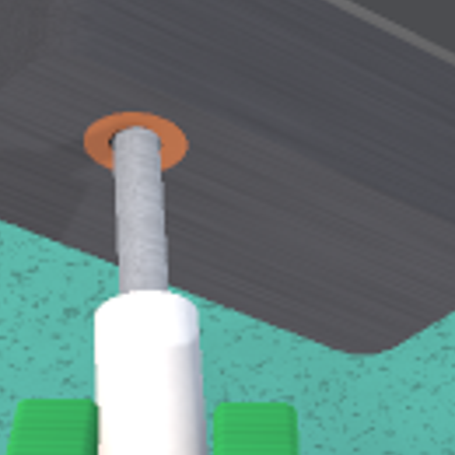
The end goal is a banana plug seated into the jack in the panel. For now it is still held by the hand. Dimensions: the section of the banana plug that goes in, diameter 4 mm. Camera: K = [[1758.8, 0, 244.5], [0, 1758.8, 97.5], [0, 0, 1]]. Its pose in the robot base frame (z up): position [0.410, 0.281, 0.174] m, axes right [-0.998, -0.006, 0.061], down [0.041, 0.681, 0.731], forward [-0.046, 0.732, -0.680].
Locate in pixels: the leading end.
(135, 136)

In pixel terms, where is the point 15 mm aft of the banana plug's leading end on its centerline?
(144, 285)

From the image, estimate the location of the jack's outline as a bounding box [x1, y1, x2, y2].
[108, 127, 162, 158]

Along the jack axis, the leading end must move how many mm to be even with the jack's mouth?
0.3 mm

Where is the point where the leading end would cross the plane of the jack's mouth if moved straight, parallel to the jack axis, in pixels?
(135, 133)

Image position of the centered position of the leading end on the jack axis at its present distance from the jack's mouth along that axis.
(135, 146)

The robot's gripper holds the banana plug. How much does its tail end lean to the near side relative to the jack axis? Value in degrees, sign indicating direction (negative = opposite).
-1

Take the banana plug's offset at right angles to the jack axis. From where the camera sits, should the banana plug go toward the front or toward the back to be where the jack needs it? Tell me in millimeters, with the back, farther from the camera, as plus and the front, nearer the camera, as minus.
+1.5 mm

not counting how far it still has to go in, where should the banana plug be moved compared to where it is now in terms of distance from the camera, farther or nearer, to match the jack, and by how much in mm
farther, 1.5 mm

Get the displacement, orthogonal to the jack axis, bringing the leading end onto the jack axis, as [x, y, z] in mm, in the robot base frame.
[0.1, 1.5, -0.1]

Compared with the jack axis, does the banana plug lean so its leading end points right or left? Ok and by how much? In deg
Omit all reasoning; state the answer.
5 degrees left

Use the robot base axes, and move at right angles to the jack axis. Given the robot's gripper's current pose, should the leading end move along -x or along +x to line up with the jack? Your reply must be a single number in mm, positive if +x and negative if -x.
0.1
